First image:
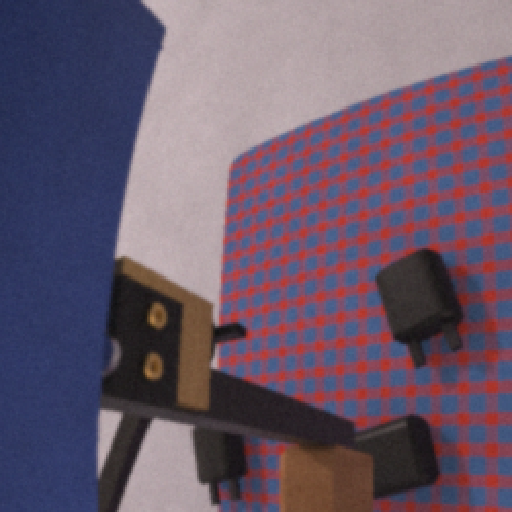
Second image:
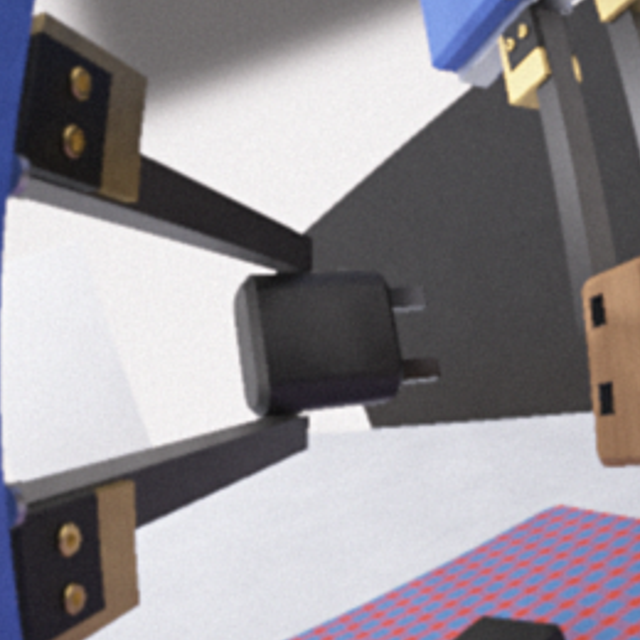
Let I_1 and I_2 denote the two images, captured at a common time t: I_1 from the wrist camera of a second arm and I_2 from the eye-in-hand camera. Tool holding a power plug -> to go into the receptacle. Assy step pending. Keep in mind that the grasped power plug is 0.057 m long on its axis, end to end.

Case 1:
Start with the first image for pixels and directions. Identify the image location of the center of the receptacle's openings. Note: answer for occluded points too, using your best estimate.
(301, 474)
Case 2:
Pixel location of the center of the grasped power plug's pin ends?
(225, 319)
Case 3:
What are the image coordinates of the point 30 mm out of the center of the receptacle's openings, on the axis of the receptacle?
(222, 475)
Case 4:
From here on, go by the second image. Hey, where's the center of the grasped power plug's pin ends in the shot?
(430, 332)
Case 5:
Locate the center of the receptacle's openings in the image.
(602, 354)
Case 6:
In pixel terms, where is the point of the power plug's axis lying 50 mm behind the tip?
(268, 345)
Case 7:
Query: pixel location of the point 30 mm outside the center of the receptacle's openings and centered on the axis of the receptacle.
(499, 352)
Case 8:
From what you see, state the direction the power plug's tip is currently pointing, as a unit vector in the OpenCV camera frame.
[0.91, -0.09, 0.40]
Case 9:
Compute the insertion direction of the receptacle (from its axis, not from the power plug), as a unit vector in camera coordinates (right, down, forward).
[0.94, 0.00, 0.33]
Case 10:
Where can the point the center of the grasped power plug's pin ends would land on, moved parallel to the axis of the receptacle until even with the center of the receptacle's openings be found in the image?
(494, 334)
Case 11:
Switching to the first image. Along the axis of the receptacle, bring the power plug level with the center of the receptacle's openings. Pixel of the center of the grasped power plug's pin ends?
(287, 311)
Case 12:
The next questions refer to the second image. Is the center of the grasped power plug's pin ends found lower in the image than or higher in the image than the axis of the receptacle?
higher
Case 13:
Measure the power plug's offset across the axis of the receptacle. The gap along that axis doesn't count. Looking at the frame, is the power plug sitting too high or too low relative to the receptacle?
Too high
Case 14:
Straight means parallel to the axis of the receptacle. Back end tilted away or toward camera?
toward
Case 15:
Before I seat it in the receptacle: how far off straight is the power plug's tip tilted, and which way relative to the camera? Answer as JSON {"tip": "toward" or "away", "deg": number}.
{"tip": "away", "deg": 4}
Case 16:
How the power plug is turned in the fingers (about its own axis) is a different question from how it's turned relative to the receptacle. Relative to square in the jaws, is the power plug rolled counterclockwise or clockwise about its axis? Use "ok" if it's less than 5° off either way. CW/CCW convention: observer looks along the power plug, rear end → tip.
counterclockwise
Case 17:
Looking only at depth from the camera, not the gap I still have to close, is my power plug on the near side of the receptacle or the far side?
It's on the far side.
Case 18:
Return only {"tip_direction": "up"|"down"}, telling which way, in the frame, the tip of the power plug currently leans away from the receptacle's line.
{"tip_direction": "up"}
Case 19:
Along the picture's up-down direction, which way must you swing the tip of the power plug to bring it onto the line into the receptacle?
Downward
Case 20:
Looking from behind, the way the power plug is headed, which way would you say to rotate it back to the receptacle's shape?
Clockwise.
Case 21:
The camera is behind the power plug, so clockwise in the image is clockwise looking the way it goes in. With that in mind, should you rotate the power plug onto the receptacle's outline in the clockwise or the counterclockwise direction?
Rotate it in the clockwise direction.
